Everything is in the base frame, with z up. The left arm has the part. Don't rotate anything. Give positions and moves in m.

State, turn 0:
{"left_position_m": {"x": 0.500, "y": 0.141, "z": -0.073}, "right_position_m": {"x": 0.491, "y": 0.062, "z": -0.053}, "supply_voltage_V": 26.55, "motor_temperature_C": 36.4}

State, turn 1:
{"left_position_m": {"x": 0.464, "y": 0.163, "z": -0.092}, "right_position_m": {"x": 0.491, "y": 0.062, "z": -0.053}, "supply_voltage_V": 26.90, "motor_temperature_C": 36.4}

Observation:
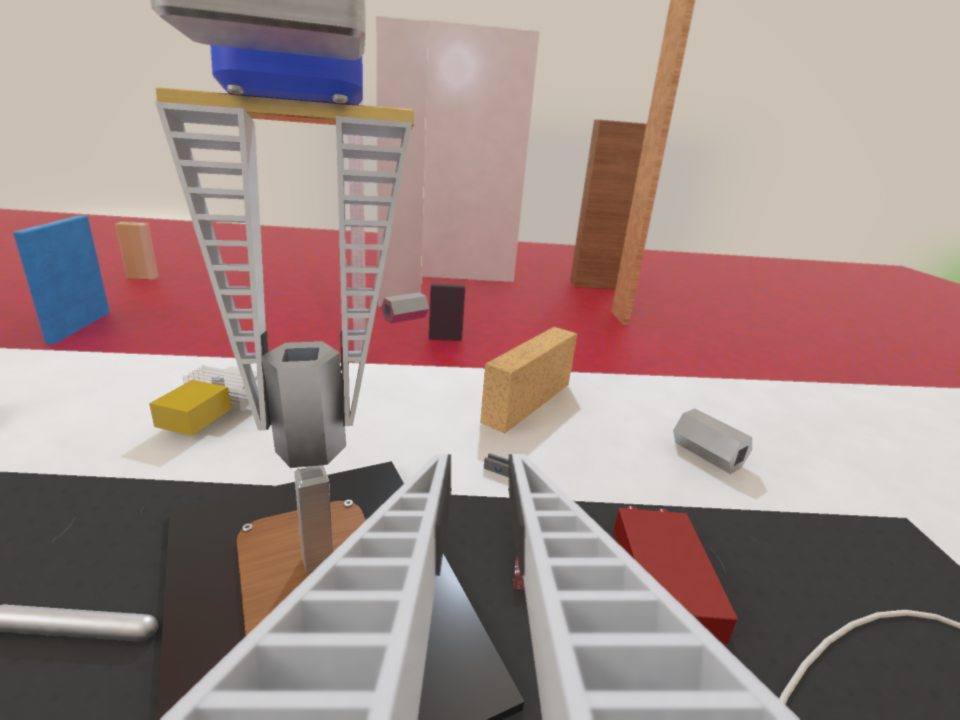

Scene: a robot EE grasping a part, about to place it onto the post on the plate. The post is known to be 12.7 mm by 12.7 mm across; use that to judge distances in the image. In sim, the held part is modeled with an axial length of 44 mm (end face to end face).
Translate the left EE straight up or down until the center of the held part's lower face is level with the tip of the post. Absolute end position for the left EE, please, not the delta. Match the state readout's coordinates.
{"x": 0.464, "y": 0.163, "z": -0.102}
